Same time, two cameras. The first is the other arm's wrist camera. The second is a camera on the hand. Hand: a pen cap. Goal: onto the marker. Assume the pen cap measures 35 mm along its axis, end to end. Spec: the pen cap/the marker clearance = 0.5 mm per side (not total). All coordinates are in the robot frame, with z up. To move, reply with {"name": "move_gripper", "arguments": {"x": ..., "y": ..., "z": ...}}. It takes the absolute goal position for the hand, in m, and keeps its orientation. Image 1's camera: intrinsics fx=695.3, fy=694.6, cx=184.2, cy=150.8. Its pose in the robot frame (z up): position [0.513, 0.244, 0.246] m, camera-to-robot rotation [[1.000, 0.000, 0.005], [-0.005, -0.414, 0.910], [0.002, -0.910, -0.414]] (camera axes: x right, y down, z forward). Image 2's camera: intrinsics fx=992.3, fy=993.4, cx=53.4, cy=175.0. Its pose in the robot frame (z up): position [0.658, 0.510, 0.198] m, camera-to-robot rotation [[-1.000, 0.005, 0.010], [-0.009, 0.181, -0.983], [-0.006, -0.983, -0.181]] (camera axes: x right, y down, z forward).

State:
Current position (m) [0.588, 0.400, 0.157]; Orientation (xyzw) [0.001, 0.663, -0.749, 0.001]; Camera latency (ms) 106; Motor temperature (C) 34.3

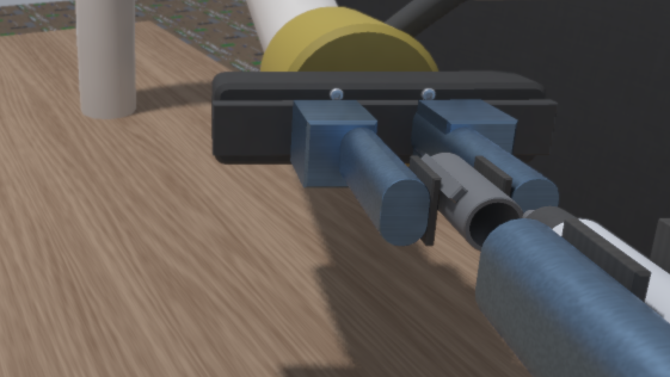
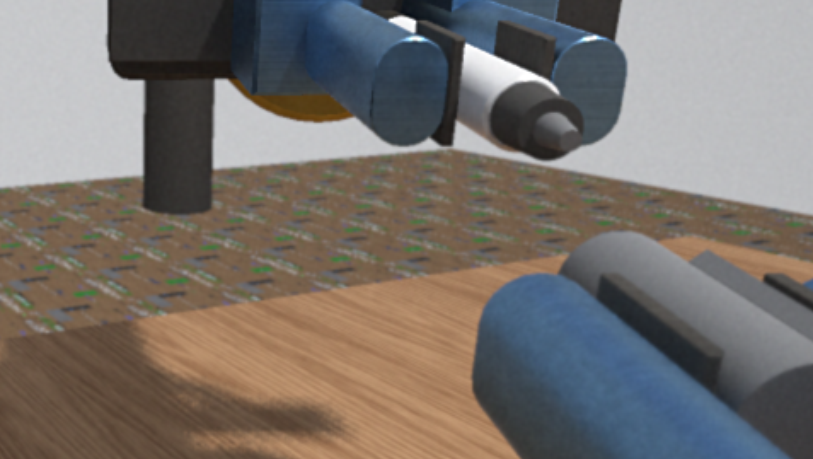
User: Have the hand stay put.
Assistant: {"name": "move_gripper", "arguments": {"x": 0.588, "y": 0.400, "z": 0.157}}
